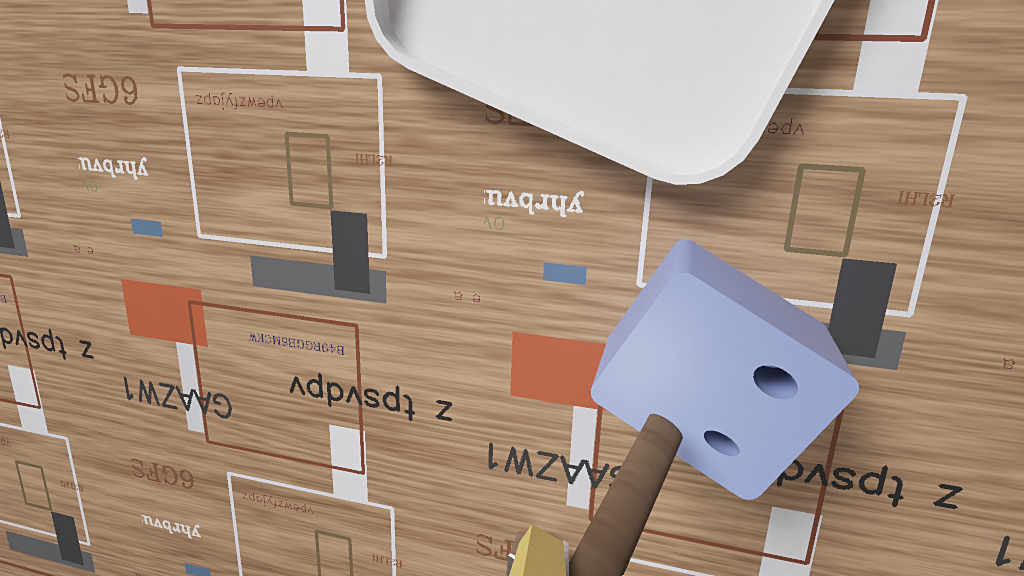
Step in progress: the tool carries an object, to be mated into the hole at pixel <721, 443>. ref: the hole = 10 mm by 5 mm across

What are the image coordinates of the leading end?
x=665, y=426
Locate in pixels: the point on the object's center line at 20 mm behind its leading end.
x=642, y=474
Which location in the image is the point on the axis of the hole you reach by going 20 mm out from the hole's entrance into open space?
x=725, y=489
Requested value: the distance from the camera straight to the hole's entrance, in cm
17.3 cm
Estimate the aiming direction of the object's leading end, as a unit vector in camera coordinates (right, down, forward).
[0.46, -0.35, 0.82]
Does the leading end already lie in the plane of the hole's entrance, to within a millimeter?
no
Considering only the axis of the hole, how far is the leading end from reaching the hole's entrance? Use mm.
7.0 mm
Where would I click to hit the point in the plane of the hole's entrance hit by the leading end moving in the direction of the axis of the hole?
x=666, y=413
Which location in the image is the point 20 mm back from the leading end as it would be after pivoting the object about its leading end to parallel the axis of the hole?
x=662, y=472
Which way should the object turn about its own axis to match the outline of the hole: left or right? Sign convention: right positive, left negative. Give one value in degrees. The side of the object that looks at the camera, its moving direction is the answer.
0.0
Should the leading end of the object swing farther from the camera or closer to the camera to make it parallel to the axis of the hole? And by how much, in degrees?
3.7 degrees farther
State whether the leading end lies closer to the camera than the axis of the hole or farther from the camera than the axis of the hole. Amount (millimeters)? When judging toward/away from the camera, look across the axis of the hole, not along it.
7.7 mm closer
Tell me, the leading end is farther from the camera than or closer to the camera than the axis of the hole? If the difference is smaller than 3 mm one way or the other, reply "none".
closer
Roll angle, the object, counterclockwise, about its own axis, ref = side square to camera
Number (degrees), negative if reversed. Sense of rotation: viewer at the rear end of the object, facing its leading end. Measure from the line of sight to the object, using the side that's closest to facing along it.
-12.4
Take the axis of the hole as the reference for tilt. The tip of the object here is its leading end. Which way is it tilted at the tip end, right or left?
right
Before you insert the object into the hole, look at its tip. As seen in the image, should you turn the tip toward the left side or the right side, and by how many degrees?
The left side, 12.4 degrees
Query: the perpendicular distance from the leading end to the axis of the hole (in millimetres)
15.4
